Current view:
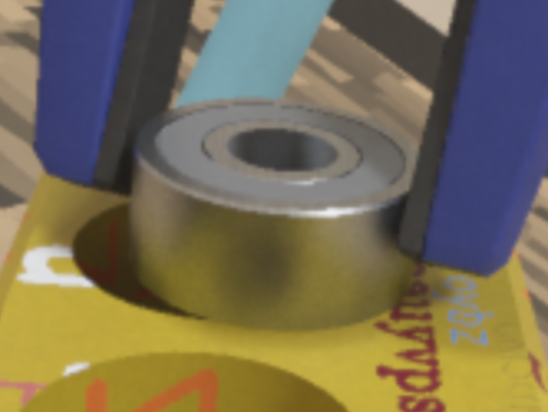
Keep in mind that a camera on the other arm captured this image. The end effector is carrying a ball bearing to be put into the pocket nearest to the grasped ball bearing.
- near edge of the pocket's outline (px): (210, 320)
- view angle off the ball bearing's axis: 63.6°

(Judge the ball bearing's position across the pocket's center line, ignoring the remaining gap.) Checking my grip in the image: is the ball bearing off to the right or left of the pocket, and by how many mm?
Right, 4.7 mm
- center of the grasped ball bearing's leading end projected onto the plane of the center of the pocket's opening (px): (272, 265)
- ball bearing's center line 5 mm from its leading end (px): (277, 206)
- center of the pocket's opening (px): (216, 251)
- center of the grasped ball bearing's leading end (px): (272, 261)
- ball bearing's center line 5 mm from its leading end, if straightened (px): (276, 206)
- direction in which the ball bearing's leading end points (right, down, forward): [-0.12, 0.85, 0.51]

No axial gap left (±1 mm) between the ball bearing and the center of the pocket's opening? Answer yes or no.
yes

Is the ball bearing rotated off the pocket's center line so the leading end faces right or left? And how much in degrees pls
1.1° left

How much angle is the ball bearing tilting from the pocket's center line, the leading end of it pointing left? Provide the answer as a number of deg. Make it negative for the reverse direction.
1.1
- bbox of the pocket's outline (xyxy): [71, 192, 357, 320]
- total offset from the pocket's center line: 0.51 cm
